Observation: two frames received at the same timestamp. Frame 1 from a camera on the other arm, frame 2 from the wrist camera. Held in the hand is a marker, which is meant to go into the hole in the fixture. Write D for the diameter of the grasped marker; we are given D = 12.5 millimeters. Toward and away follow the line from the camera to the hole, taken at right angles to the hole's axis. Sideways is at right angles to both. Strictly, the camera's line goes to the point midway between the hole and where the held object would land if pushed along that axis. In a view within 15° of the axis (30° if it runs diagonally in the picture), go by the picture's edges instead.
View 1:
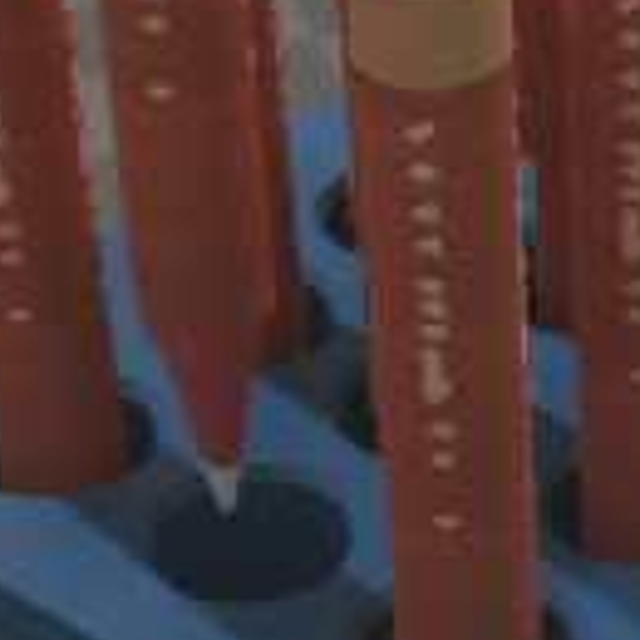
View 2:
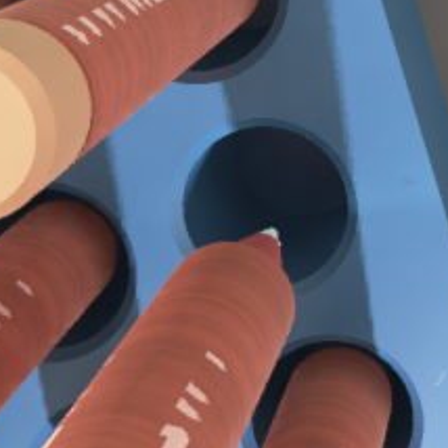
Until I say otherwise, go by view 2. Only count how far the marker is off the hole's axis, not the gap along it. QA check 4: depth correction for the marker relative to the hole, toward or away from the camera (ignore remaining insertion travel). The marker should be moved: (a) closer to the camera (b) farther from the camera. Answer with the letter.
a

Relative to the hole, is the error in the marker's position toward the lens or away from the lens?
Away from the lens

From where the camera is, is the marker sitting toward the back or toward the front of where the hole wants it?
back

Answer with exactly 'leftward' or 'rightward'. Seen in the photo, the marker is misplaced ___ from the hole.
rightward

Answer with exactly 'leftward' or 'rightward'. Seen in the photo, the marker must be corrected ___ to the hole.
leftward
